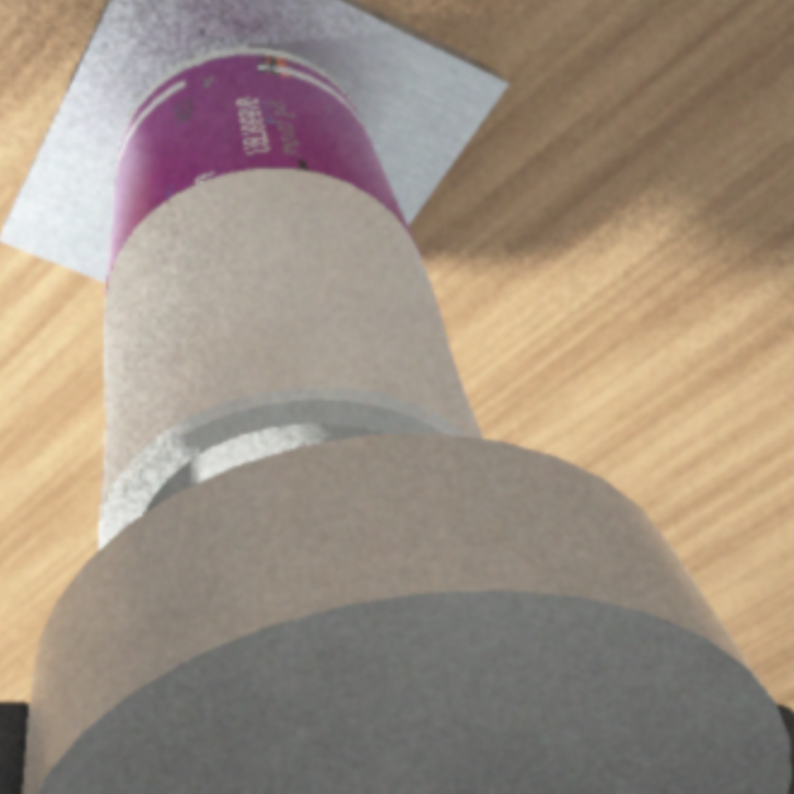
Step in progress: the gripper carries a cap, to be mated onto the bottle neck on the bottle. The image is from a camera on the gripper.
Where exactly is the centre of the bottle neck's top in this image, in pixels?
(303, 550)
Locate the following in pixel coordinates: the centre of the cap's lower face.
(358, 680)
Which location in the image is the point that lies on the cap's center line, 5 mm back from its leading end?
(373, 736)
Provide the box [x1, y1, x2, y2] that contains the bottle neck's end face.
[106, 400, 502, 673]
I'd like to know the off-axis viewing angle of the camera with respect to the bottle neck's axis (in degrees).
50
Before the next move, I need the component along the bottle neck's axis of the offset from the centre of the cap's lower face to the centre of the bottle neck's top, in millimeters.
30.0
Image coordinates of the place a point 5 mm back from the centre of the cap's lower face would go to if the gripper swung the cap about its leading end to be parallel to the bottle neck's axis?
(369, 737)
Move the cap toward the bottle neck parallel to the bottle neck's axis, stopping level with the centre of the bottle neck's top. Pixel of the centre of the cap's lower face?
(311, 436)
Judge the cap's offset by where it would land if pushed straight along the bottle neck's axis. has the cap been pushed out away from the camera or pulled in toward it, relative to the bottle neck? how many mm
pulled in toward the camera, 18.5 mm
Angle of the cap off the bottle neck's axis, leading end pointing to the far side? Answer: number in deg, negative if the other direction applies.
+1
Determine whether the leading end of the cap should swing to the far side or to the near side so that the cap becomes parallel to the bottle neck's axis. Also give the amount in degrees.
1° to the near side
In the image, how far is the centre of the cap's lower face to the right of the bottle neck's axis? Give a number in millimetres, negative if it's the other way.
+3.3
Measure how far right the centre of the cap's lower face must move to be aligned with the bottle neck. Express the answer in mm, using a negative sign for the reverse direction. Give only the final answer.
-3.3
